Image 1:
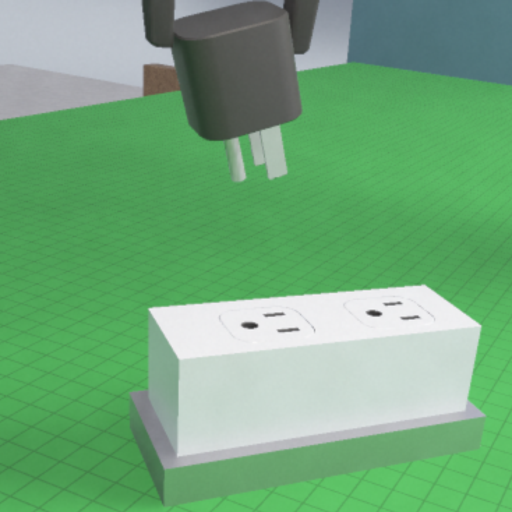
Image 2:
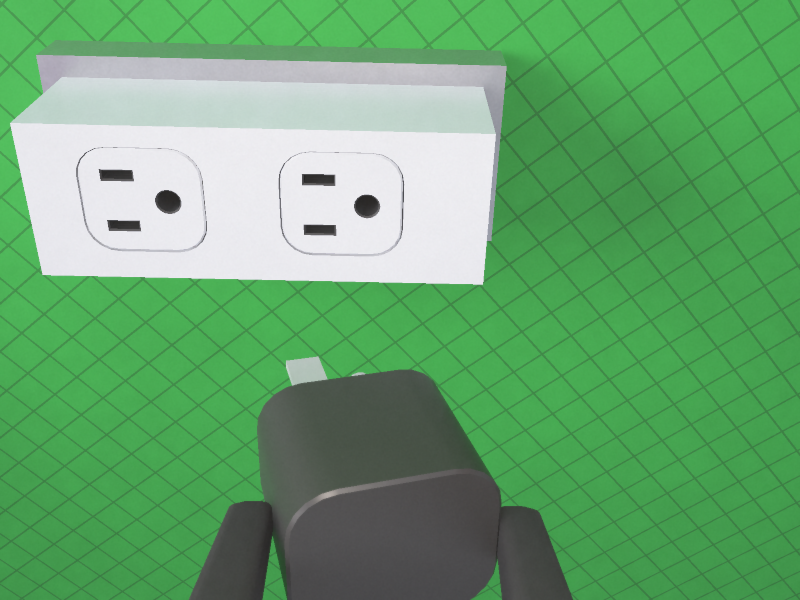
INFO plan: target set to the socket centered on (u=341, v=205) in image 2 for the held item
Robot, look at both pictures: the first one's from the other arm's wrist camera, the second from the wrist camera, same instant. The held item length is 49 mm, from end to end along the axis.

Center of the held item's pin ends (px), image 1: (255, 174)
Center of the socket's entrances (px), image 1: (266, 323)
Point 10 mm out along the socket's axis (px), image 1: (268, 295)
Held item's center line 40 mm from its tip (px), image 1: (231, 49)
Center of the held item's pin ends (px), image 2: (328, 385)
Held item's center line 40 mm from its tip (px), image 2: (381, 516)
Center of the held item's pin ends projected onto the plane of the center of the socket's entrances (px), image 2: (342, 273)
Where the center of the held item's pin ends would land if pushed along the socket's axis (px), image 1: (248, 302)
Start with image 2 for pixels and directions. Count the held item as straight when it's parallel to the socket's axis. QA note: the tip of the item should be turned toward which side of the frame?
Right
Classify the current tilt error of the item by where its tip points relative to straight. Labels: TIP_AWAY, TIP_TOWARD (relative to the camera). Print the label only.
TIP_AWAY
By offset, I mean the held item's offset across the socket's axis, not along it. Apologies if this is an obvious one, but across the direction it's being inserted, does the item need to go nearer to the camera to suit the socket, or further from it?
nearer
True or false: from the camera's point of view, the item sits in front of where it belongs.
False
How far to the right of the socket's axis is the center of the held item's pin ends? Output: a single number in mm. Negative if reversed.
2.1
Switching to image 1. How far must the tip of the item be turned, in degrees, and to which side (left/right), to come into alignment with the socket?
13 degrees, left
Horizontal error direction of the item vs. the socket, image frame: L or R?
L
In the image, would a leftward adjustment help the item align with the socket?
No
